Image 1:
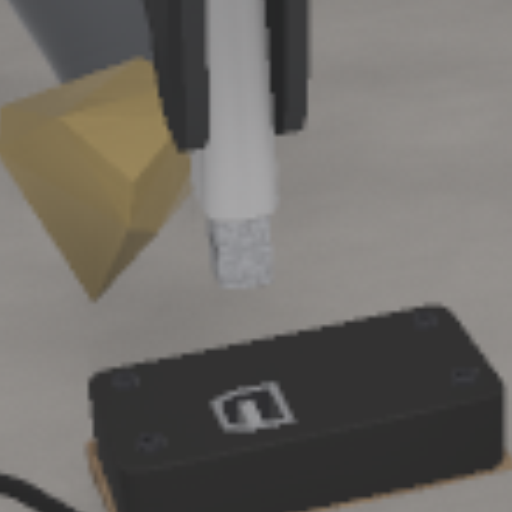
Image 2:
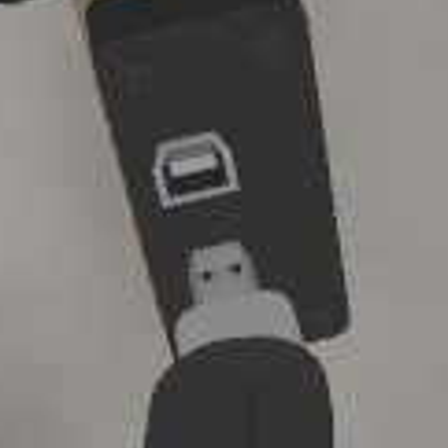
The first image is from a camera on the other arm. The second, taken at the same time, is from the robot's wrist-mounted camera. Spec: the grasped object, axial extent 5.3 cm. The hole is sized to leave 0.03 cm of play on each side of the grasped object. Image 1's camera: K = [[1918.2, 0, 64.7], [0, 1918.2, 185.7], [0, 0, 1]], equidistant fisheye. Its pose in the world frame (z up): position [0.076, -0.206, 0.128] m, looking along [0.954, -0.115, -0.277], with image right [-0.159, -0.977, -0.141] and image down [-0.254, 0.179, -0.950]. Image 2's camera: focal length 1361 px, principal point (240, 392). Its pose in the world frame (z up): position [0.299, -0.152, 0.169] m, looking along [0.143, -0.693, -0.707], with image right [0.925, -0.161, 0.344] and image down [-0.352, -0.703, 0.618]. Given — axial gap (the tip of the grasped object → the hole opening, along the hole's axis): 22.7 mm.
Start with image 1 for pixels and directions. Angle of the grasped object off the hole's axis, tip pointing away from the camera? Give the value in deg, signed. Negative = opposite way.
0

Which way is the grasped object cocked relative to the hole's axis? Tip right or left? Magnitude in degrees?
0°

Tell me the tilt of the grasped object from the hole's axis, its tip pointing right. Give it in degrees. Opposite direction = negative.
0

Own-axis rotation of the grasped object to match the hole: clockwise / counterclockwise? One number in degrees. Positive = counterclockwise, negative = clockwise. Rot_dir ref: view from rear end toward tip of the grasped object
0

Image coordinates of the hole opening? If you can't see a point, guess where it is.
(250, 408)

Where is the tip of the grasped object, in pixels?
(241, 275)

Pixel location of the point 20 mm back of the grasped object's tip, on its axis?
(231, 148)

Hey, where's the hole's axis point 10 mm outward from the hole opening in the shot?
(246, 351)

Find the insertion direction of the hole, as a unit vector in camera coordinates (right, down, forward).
[0.11, 0.89, 0.45]

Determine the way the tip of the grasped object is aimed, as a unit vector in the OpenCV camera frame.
[0.11, 0.89, 0.45]

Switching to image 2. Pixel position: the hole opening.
(193, 168)

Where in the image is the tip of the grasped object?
(219, 267)

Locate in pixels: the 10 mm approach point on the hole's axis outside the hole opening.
(204, 209)

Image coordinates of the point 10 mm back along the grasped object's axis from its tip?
(232, 317)

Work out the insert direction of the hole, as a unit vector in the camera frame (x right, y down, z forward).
[-0.17, -0.67, 0.72]

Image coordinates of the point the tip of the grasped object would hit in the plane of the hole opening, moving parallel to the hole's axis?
(193, 168)

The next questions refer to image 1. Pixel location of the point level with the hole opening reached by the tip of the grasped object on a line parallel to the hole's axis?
(250, 408)

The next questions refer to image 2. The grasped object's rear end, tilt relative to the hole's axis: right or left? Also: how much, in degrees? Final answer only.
0°
